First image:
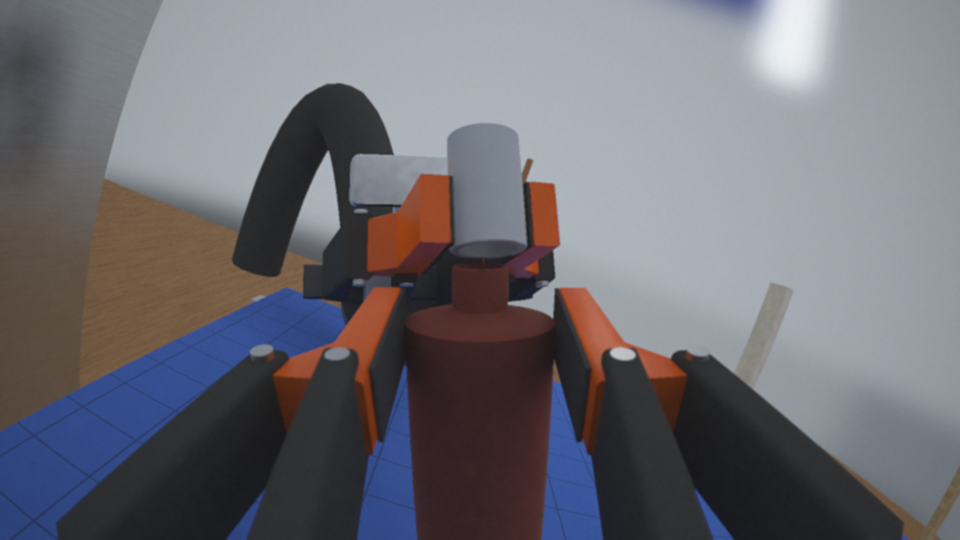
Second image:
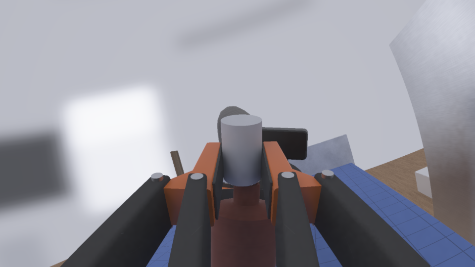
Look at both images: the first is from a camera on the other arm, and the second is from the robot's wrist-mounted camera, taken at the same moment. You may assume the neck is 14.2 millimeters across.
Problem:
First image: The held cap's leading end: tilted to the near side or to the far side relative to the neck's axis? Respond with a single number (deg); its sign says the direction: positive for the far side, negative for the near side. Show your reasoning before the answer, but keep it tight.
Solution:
If it were straight, the held cap would be seen about 84° from end-on
It's seen about 103° from end-on
Its back end leans 103 - 84 = 19° to the far side, so its leading end points to the near side
Answer: -19

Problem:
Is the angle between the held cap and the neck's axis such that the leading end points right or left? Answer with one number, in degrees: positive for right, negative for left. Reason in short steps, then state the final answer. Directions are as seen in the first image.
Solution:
Leading end at (488, 250)
30 mm back along its center line: (483, 143)
If it were straight, that would be at (488, 132)
The difference has a component of 5.7 px left
At about 3.81 px/mm, that's 5.7 / 3.81 = 1.5 mm
Its back end leans asin(1.5 / 30) = 3° that way, so its leading end points right
Answer: 3
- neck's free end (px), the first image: (480, 266)
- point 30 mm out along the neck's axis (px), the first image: (480, 145)
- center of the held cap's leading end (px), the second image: (242, 176)
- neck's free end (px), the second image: (246, 183)
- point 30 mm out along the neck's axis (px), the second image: (249, 127)
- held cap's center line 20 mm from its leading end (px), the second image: (241, 141)
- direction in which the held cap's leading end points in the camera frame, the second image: [0.02, 0.94, 0.33]
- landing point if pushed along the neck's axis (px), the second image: (242, 183)
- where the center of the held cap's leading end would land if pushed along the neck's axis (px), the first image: (488, 265)

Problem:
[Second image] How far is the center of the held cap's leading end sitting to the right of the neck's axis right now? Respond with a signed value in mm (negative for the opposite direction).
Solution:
-2.6

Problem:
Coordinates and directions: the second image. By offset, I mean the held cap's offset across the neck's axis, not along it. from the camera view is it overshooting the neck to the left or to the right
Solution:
to the left
